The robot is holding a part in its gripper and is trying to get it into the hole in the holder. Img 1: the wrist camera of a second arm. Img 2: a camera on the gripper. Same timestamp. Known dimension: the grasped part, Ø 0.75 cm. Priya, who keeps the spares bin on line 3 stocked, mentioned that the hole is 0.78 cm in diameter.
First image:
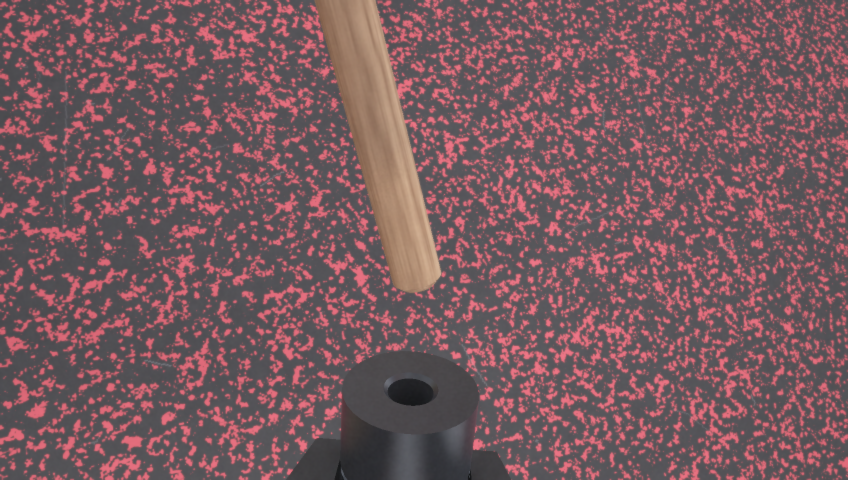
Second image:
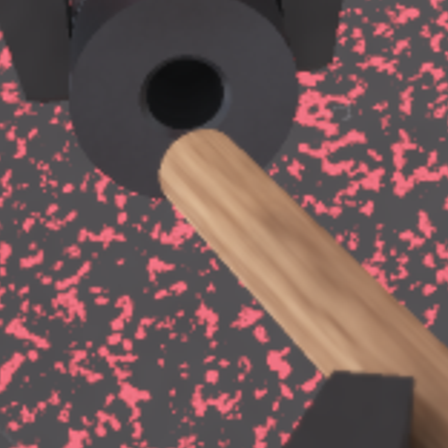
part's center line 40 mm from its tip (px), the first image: x=347, y=11
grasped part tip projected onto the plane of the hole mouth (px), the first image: x=410, y=397
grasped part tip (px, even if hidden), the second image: x=195, y=164
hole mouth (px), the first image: x=410, y=388
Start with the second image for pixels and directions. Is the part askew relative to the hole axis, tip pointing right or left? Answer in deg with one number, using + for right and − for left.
-17.0
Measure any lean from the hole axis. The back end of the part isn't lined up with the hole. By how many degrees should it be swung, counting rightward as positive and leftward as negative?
-17.0°
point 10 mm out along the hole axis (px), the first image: x=414, y=336
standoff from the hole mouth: 21 mm
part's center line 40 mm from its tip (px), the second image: x=390, y=367
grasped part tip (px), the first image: x=418, y=284
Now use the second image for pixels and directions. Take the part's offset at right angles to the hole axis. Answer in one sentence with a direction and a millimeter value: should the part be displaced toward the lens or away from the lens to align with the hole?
It should be displaced 2 mm away from the lens.
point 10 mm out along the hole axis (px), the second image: x=190, y=138
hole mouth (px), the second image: x=185, y=97
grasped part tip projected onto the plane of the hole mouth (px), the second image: x=183, y=75
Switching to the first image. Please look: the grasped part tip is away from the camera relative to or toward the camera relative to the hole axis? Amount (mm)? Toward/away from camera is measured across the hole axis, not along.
toward, 2 mm
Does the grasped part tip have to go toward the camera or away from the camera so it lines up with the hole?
away
